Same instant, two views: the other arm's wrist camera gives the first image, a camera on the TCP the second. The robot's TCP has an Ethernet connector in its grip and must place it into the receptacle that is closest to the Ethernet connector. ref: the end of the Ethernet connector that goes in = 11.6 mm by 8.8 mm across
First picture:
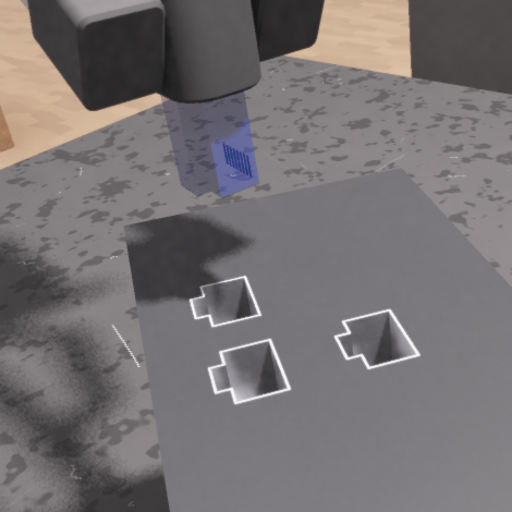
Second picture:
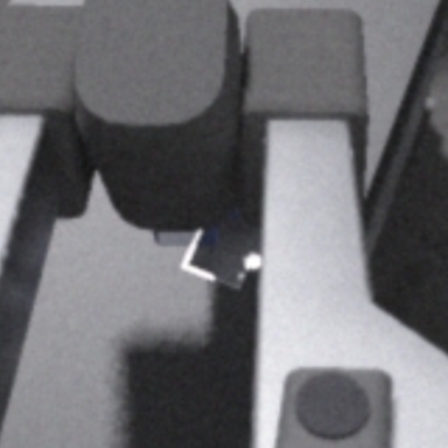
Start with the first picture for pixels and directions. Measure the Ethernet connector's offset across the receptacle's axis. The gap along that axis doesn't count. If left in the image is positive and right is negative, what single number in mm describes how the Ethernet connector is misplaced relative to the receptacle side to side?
-2.5 mm
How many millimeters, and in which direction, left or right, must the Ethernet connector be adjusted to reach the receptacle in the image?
2.5 mm, left
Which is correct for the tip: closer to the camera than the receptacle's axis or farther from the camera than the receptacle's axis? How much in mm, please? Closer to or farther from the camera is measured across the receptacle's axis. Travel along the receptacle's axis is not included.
3.3 mm farther
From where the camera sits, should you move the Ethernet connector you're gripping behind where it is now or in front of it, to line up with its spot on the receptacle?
In front
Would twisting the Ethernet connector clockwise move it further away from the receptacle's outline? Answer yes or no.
No
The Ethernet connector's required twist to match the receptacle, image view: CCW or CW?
CW
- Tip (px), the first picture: (221, 180)
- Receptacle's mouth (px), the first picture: (229, 300)
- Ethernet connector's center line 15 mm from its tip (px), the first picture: (201, 82)
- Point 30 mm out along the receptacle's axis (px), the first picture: (192, 123)
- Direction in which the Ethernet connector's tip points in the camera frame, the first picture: [0.07, 0.81, 0.59]
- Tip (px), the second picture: (190, 197)
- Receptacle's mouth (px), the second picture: (230, 232)
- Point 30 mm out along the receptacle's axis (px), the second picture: (217, 148)
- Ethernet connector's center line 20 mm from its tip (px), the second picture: (174, 131)
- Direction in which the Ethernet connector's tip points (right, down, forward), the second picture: [0.01, 0.48, 0.88]
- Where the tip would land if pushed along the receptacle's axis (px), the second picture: (201, 246)
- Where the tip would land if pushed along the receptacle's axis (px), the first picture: (242, 287)
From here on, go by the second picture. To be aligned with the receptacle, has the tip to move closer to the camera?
No
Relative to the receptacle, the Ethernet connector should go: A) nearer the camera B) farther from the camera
B
